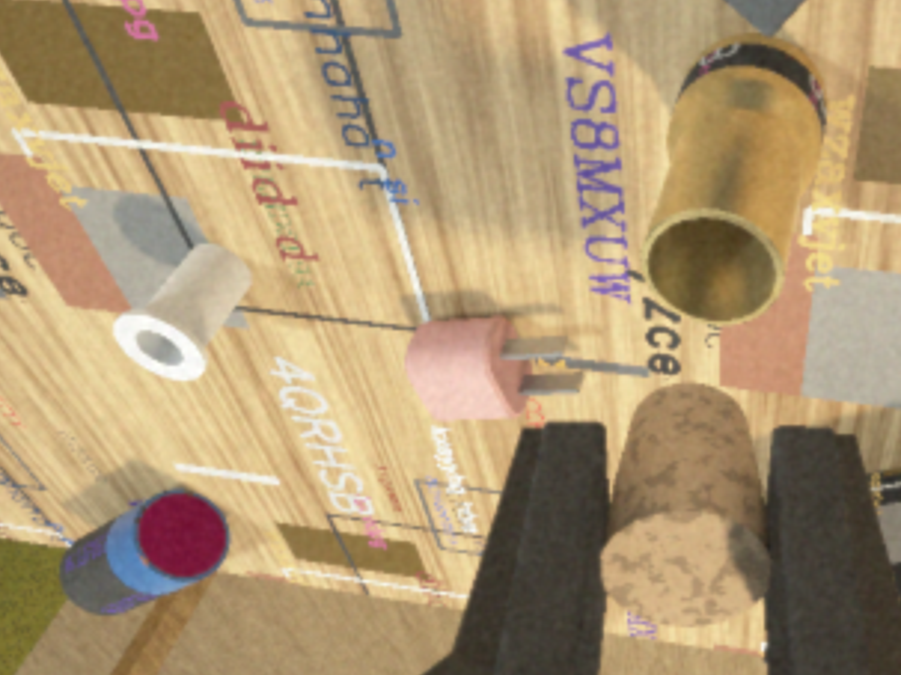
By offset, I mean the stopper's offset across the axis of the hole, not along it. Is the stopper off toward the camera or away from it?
away
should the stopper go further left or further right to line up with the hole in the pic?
further left
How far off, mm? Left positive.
-3 mm
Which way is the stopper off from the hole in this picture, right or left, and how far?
Right, 3 mm
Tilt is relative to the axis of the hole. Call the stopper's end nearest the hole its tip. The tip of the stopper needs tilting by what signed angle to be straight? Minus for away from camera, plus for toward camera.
+10°
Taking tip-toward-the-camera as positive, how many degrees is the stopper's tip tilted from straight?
-10 degrees
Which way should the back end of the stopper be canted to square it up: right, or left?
It should be canted left.
